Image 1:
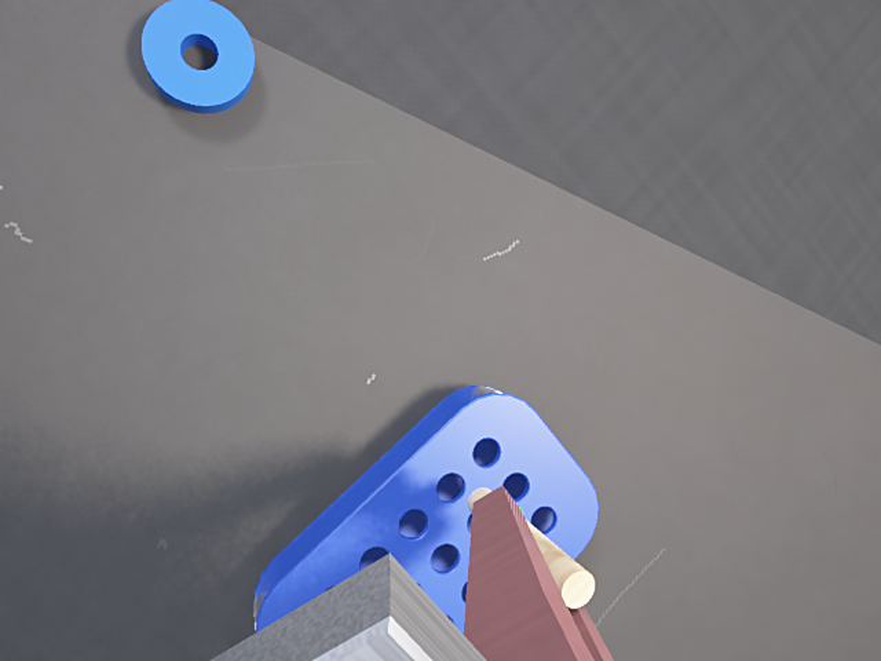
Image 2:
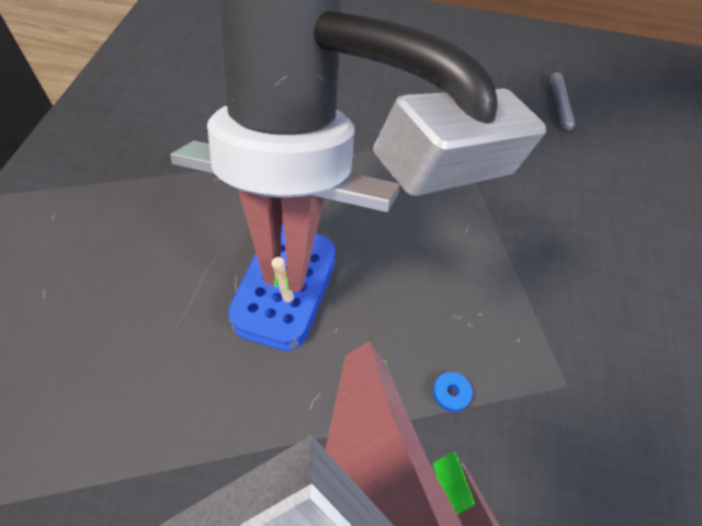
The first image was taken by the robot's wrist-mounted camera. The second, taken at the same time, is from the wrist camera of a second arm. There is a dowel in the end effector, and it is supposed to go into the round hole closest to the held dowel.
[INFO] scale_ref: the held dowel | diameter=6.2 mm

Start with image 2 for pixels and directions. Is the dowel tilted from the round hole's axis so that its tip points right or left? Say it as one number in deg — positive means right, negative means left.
5
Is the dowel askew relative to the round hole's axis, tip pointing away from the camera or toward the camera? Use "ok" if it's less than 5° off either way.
ok
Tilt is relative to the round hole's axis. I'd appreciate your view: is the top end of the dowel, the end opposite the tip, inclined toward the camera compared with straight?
No
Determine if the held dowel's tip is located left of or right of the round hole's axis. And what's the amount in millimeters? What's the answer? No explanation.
left, 4 mm
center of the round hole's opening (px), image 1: (451, 488)
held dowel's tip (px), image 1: (481, 501)
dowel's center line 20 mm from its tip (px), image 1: (527, 544)
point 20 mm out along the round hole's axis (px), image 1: (485, 517)
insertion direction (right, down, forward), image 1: [-0.32, -0.04, 0.95]
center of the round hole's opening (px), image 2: (295, 302)
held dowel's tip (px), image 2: (288, 297)
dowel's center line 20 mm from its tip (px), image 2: (282, 279)
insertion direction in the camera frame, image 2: [-0.05, 0.54, 0.84]
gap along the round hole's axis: 8 mm
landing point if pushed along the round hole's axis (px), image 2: (289, 304)
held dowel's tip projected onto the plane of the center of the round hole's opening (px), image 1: (466, 490)
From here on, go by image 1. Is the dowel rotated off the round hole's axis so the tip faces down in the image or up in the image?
up
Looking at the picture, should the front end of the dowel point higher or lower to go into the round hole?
lower
